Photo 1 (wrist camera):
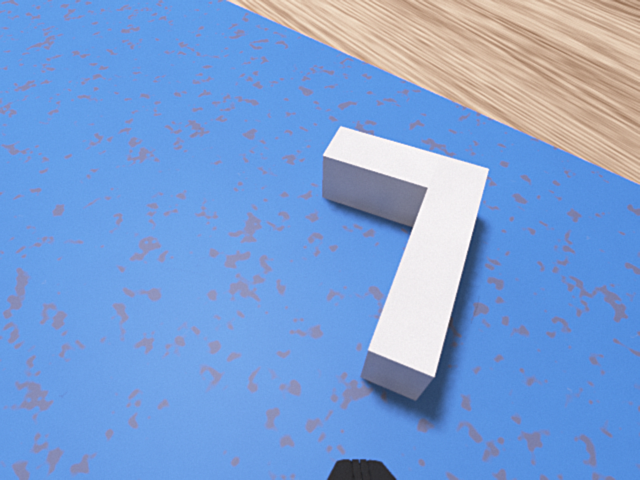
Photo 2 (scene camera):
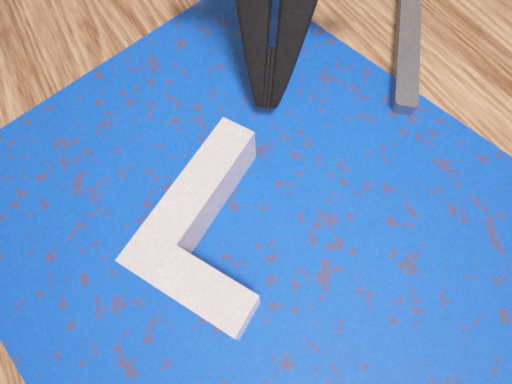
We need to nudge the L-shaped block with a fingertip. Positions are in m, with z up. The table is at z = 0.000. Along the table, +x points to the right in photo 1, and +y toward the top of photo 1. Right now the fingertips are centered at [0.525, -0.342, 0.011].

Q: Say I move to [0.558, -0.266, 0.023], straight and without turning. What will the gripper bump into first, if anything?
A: The L-shaped block

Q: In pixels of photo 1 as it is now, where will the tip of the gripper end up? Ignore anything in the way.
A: [438, 228]
